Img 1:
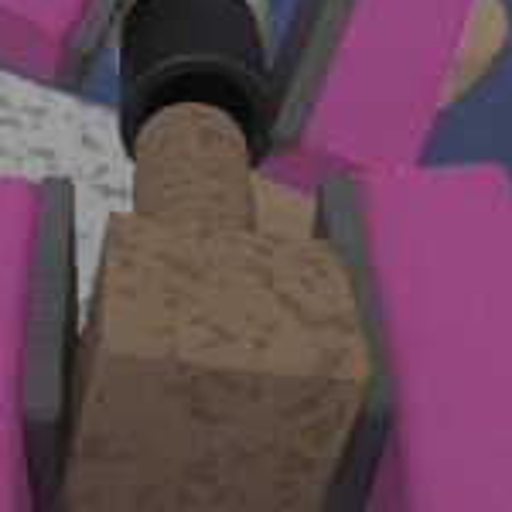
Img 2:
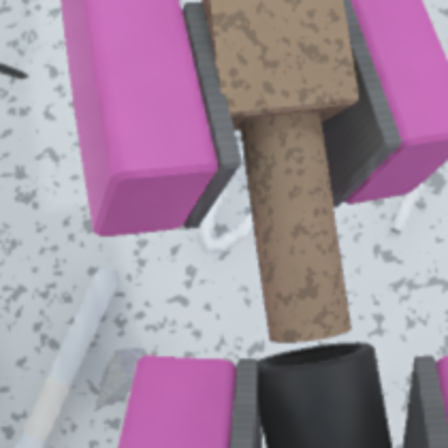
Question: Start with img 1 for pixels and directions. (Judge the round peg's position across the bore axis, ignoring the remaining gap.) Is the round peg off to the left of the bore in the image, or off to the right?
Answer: It's off to the left.

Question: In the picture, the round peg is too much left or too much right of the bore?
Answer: Too much left

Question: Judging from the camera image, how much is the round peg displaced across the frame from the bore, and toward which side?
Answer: 0.9 mm toward the left

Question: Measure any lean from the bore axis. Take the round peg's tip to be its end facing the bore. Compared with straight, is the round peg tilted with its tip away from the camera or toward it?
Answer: It's tilted with its tip away from the camera.

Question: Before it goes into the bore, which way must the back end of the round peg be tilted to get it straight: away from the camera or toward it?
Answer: The back end must be tilted 2° away from the camera.

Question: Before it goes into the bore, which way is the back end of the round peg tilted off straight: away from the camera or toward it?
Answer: The back end is tilted 2° toward the camera.

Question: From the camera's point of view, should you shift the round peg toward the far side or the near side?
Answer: The near side
